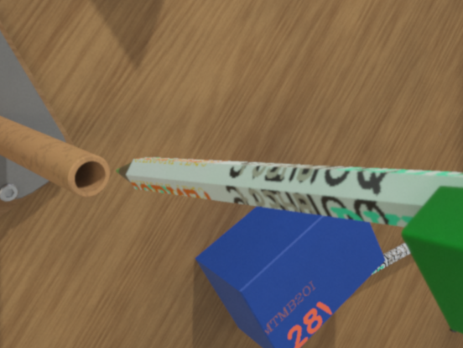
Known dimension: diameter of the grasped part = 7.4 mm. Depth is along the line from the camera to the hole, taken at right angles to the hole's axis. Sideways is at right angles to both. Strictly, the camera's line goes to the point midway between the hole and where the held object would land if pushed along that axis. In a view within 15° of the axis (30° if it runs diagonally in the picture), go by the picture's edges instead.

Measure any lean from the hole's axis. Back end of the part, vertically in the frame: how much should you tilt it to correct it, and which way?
6°, down

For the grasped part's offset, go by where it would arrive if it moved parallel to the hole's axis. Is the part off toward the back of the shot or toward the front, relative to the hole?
Toward the front

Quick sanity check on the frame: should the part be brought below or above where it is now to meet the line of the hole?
Below

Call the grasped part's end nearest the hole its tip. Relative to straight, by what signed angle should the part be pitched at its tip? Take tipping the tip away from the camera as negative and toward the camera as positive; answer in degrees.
+9°
